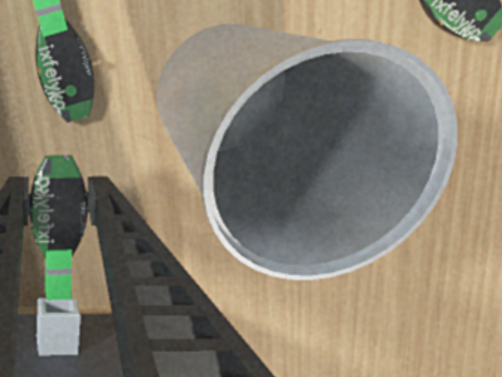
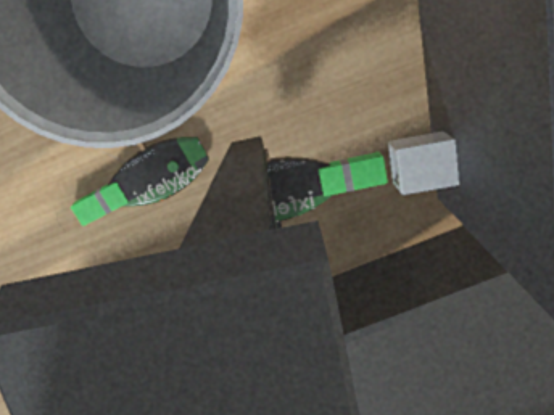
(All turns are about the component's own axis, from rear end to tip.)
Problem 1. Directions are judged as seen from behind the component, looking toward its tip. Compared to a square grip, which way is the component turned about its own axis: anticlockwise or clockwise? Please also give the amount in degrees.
4.0° anticlockwise
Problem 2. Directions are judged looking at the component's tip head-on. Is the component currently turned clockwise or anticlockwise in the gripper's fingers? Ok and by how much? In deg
4.0° clockwise
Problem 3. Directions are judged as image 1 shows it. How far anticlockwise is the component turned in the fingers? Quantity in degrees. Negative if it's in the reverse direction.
+4.0
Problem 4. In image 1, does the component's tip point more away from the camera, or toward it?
away
